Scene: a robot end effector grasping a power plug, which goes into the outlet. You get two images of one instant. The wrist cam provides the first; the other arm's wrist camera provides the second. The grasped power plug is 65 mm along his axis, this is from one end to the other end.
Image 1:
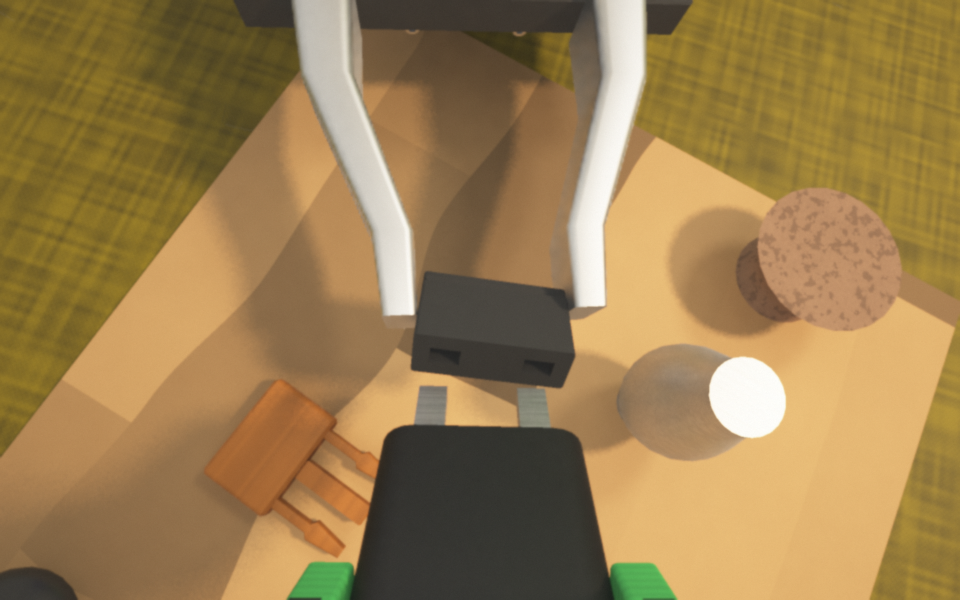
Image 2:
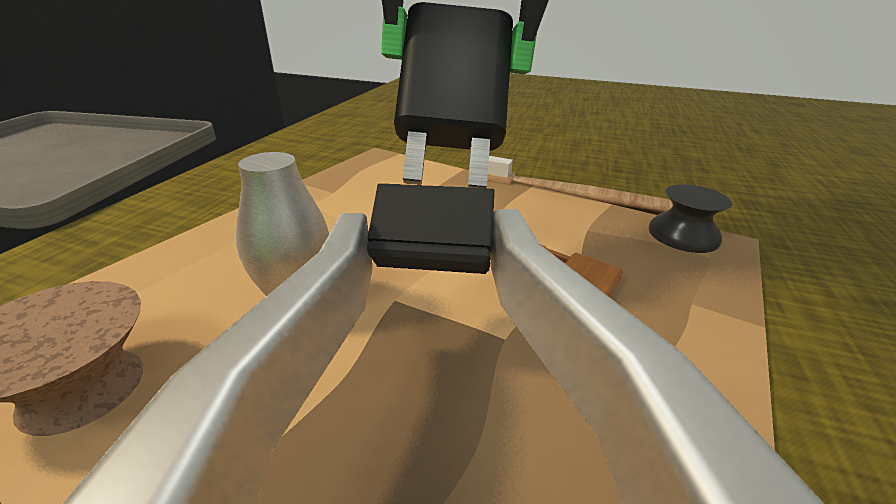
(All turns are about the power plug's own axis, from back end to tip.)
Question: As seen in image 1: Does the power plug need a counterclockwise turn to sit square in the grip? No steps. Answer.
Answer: yes

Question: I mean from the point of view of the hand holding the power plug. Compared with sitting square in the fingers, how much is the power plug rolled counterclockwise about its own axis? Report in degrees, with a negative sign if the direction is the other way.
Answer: -1.8

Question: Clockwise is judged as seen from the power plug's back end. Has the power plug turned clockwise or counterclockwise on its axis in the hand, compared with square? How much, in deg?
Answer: clockwise, 1.8°

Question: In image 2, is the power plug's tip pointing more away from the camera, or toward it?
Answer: toward

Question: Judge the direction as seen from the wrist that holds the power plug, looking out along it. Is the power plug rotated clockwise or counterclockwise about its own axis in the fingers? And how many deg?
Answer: clockwise, 1.8°
